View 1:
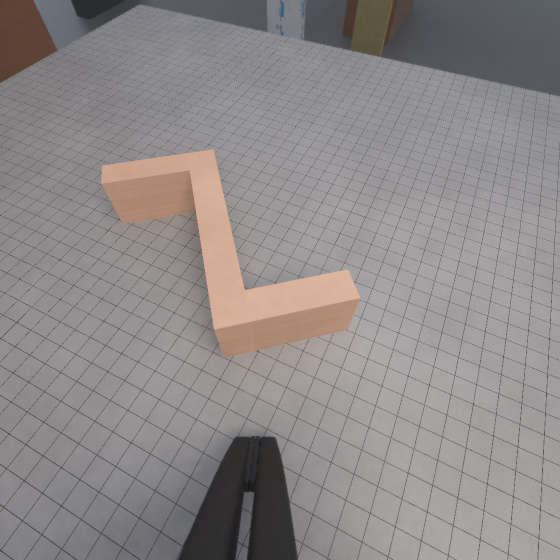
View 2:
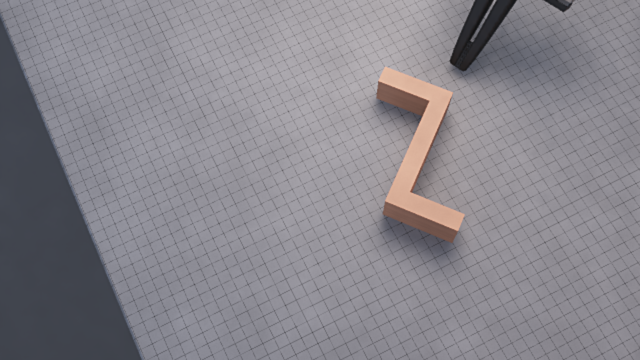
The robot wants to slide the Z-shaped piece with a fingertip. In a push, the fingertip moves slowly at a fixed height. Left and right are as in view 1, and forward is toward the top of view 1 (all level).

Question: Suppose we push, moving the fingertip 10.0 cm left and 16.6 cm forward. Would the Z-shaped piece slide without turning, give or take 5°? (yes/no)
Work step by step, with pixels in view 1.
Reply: The push goes from [255, 440] to [120, 181].
In view 1, it goes mostly up.
The center of mass is at [218, 243]. Projected to the push's height, it's at [220, 254].
The push's line passes left of the center of mass.
Pushing up, left of the center of mass, turns it clockwise.
Answer: no
